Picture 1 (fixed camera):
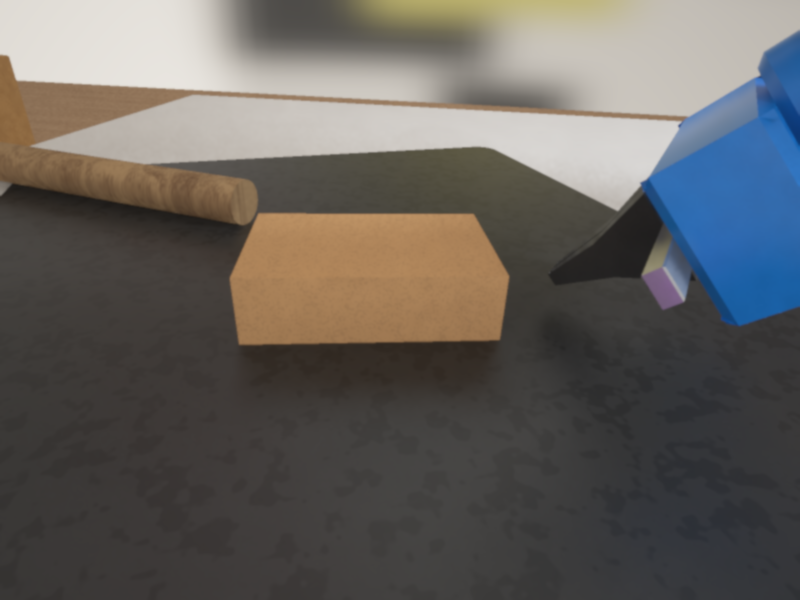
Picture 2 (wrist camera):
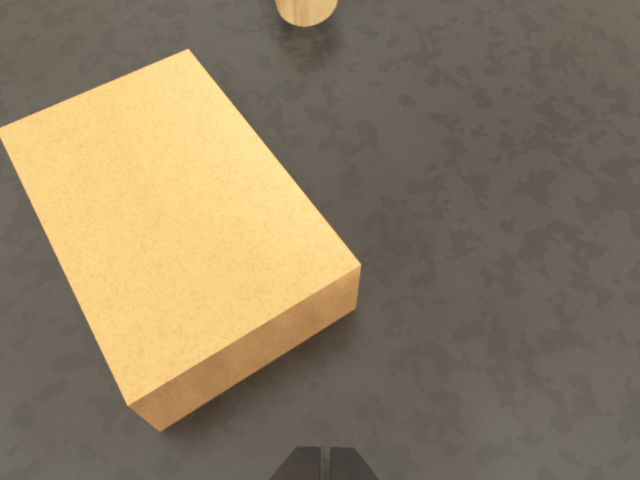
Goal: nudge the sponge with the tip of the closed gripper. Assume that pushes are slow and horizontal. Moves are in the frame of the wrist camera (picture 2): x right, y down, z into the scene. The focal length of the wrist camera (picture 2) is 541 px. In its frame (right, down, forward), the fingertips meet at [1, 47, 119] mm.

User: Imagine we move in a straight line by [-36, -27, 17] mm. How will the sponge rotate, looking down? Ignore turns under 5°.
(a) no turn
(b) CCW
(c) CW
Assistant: c

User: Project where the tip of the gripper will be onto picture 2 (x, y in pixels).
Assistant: [181, 320]
